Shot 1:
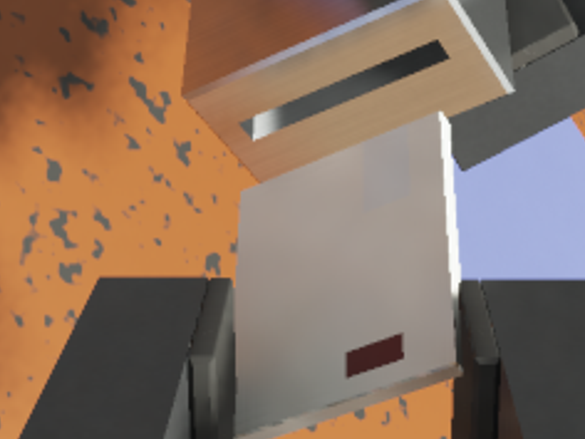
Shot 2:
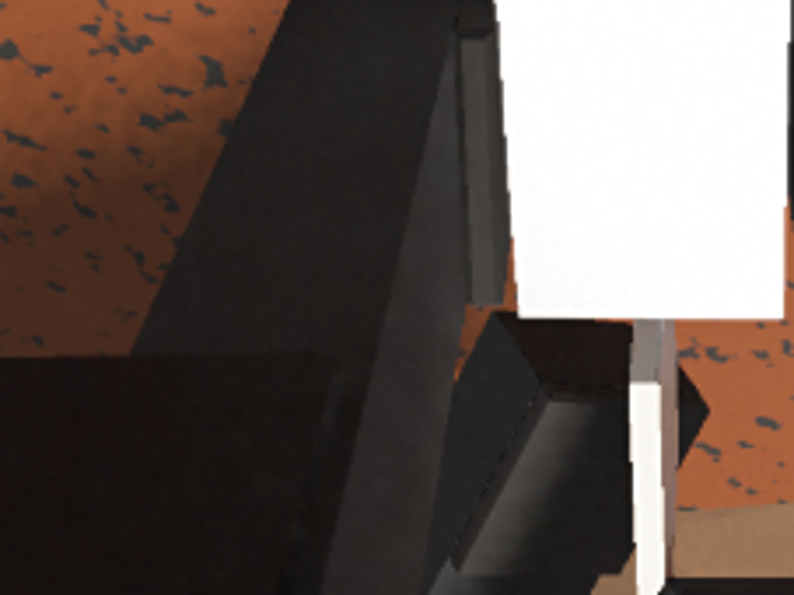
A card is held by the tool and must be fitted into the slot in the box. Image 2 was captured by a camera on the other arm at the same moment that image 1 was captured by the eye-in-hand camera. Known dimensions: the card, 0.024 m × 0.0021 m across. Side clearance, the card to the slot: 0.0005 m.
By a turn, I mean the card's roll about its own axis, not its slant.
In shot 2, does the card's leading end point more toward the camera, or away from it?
toward
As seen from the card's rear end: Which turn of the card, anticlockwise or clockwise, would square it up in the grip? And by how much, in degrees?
clockwise, 30 degrees
